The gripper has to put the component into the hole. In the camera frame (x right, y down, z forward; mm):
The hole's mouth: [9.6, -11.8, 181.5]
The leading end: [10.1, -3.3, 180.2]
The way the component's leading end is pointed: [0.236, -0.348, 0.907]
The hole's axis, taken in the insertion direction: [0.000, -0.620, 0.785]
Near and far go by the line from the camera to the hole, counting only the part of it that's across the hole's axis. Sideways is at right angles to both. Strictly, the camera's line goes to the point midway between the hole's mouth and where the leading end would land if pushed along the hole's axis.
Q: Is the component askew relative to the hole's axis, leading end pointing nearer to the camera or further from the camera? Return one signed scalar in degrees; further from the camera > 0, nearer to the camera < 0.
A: 18
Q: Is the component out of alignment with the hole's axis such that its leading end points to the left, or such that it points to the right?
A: Right
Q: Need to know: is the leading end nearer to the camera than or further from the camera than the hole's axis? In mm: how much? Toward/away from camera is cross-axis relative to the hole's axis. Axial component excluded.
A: 6 mm further
